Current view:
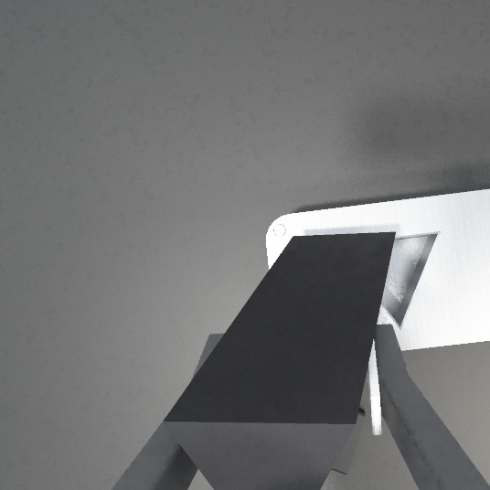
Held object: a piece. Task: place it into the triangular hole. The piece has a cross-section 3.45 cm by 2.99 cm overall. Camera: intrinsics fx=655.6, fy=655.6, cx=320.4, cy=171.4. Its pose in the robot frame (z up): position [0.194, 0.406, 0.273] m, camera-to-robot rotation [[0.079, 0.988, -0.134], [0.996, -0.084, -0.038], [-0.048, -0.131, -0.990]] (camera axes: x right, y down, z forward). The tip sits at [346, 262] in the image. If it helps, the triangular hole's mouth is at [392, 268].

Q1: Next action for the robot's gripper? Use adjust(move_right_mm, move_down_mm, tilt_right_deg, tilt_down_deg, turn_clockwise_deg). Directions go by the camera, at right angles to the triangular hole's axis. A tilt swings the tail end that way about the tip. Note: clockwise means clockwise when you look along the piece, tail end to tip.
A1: adjust(16.3, 2.1, 7, -20, -3)
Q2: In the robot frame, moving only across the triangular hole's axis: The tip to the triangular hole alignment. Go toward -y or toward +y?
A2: +y
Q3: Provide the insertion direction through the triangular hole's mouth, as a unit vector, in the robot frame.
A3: [0.00, 0.00, -1.00]
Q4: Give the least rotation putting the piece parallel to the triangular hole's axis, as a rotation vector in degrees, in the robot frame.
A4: [-9, -19, 0]
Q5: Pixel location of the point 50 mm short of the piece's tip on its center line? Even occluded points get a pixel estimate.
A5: [320, 328]
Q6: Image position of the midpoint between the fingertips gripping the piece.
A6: [301, 347]
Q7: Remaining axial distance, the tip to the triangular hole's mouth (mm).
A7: Can't tell exactly from nearly end-on: about 10 to 35 mm. A look from the side would settle it.
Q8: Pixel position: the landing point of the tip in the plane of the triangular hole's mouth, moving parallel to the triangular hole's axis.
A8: [346, 262]
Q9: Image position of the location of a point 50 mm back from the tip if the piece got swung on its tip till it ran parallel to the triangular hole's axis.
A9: [344, 263]
